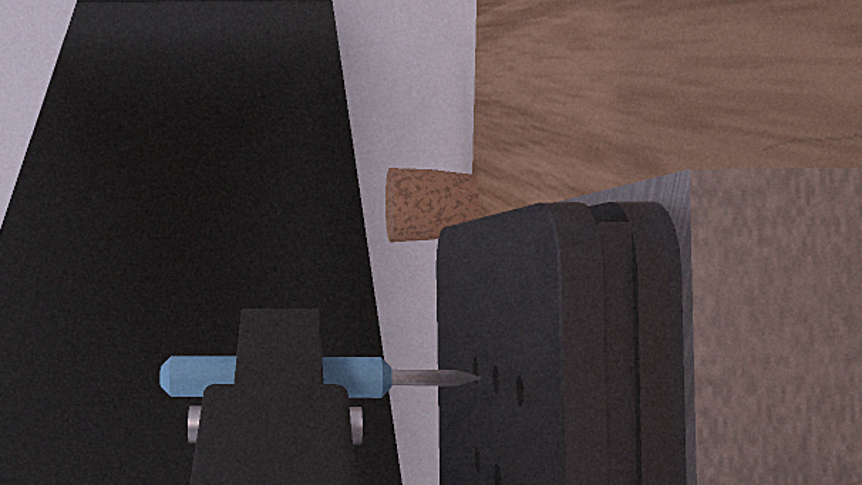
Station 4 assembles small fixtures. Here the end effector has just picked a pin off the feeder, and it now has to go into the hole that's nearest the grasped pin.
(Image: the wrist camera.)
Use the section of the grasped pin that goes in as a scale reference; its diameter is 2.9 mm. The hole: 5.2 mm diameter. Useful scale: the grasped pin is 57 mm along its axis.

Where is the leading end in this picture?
[480, 377]
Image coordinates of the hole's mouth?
[495, 379]
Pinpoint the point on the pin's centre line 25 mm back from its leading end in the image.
[340, 377]
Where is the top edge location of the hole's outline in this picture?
[495, 365]
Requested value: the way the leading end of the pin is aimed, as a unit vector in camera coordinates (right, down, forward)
[1.00, 0.01, 0.00]
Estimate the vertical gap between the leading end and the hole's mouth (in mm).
3.2
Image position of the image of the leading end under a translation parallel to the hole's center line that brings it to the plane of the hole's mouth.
[498, 377]
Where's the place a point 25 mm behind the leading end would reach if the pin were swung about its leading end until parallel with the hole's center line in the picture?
[340, 380]
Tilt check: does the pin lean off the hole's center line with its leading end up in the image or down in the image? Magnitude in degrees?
1° down
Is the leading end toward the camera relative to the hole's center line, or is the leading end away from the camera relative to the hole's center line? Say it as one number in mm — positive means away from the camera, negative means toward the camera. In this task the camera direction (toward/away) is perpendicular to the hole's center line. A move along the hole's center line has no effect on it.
-2.2
